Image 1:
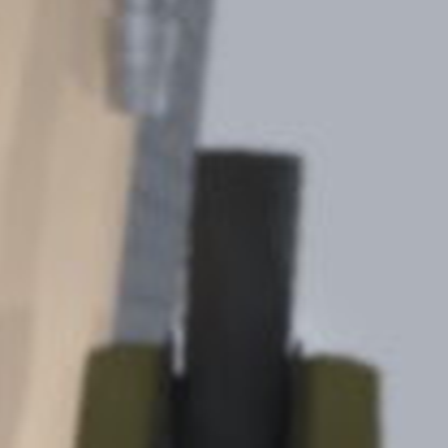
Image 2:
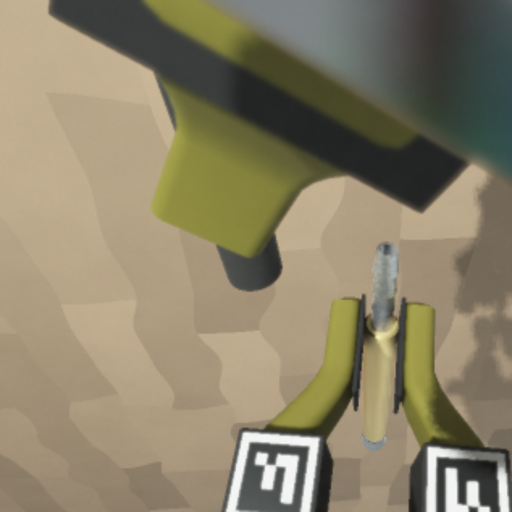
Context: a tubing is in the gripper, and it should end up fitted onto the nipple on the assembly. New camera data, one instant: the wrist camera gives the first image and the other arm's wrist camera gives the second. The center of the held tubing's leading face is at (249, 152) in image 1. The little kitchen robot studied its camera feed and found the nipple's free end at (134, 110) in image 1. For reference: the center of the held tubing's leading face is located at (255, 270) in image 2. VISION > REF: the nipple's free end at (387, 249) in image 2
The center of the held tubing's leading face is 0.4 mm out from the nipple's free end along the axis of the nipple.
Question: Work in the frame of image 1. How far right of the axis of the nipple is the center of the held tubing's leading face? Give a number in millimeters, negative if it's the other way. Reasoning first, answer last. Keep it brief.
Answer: Leading end at (249, 152), nipple at (134, 110)
Gap along the axis ≈ 0.4 mm
Pushed straight on, it lands at (249, 147)
Its miss has a component of 114.3 px right
Scale that way ≈ 11.09 px/mm
Offset = 114.3 / 11.09 = 10.3 mm
=> 10.3
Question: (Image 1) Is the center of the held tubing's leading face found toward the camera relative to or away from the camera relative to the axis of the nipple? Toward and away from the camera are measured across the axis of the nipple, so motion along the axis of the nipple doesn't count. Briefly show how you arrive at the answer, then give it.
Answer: Image 1: leading end at (249, 152), nipple at (134, 110)
Image 2: leading end at (255, 270), nipple at (387, 249)
Let g be the gap along the axis, d the offset away from image 1's camera, and s the offset to the right in image 1
s ≈ 10.3 mm
In image 1 it looks 3.7 mm out along the axis: 0.99 g + 0.13 d - 0.01 s = 3.7
In image 2 it looks -26.9 mm across the axis (right is positive): -1.0 d - 0.06 s = -26.9
Solving: g = 0.4 mm, d = 26.3 mm
=> away
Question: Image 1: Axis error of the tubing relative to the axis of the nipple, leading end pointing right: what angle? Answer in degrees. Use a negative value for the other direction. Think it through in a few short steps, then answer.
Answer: Leading end at (249, 152)
20 mm back along its center line: (234, 352)
If it were straight, that would be at (242, 353)
The difference has a component of 7.6 px left
At about 9.99 px/mm, that's 7.6 / 9.99 = 0.8 mm
Its tail end leans asin(0.8 / 20) = 2° that way, so its leading end points right
=> 2
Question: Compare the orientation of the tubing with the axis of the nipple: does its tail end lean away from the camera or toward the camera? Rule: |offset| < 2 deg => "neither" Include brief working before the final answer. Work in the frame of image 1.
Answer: If it were straight, the tubing would be seen about 84° from end-on
It's seen about 87° from end-on
Its tail end leans 87 - 84 = 3° away from the camera, so its leading end points toward the camera
=> away
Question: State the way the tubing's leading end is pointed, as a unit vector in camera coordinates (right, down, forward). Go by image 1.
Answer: [0.07, -1.00, 0.03]
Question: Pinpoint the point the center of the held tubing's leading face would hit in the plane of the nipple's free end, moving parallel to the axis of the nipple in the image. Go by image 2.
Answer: (255, 272)
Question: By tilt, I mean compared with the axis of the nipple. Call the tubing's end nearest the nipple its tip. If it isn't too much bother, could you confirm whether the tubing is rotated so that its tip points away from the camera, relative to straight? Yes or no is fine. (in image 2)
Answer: No
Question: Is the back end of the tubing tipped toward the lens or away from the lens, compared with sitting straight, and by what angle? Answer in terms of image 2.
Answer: Away from the lens, 3°
